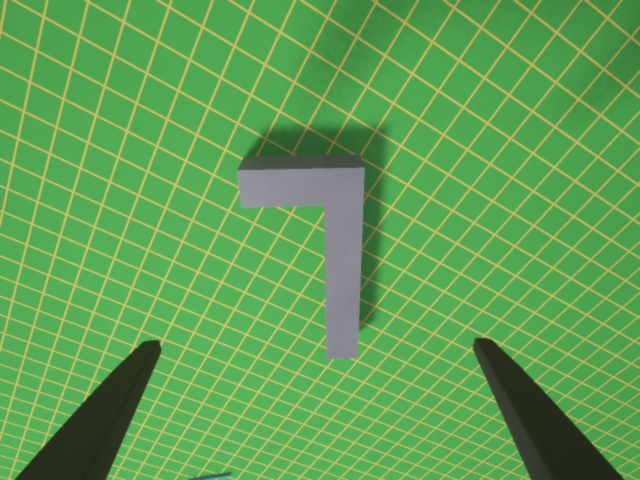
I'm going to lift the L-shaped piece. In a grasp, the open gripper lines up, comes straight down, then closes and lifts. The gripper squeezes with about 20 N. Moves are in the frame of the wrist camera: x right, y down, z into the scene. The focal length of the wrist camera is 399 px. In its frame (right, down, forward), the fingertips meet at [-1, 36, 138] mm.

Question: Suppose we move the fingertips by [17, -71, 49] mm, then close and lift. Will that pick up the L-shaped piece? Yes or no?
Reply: No
